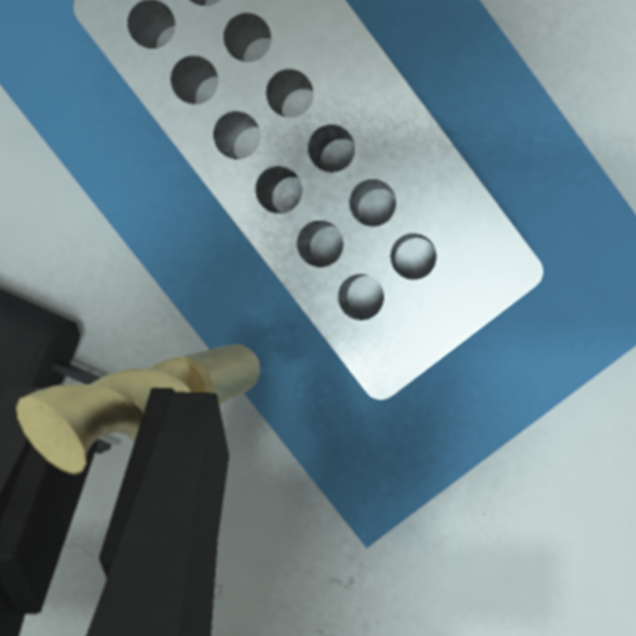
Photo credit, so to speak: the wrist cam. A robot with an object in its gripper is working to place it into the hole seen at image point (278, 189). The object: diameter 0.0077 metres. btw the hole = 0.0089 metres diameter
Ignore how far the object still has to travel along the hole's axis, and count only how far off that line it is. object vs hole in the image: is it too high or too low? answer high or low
low
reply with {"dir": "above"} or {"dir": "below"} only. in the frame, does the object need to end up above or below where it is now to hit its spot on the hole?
{"dir": "above"}
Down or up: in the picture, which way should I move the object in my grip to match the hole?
up
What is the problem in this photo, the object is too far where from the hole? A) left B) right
A
